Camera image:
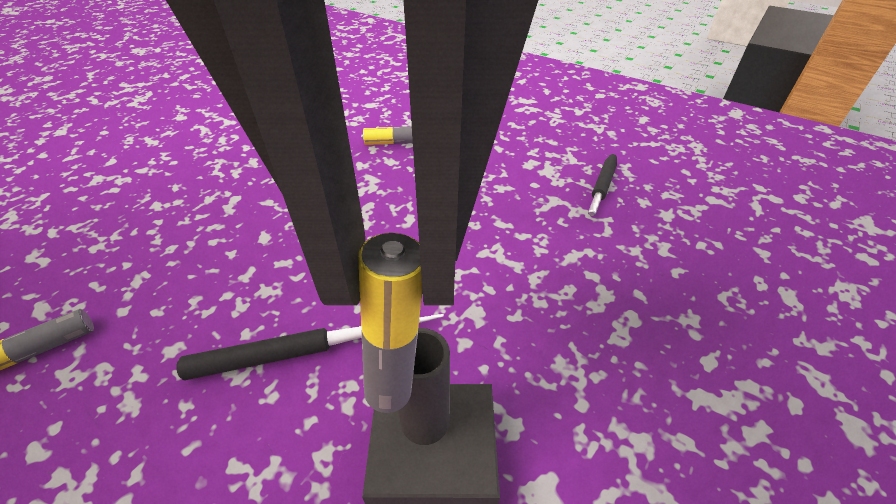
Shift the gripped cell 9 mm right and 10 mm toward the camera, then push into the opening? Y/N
No. That move goes the wrong way. Tilt the gripped cell's upper end 6.3° left, pivoting on its tip. Shift the gripped cell 9 mm right and 10 mm away from the camera. Then push it straight in.
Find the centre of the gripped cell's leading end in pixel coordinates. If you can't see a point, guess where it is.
x=387, y=391
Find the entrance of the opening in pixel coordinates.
x=419, y=352
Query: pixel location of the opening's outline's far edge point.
x=416, y=332
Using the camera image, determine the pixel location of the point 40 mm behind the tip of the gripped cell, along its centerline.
x=392, y=271
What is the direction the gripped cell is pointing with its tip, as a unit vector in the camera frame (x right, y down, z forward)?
[-0.11, 0.71, 0.70]
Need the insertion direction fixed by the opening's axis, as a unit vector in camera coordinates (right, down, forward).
[0.00, 0.71, 0.70]
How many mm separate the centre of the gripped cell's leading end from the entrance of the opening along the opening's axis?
2 mm
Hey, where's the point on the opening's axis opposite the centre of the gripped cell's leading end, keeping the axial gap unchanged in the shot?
x=419, y=346
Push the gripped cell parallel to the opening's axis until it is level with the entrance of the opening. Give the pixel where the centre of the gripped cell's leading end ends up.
x=388, y=396
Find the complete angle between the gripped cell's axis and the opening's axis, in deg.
6.5°
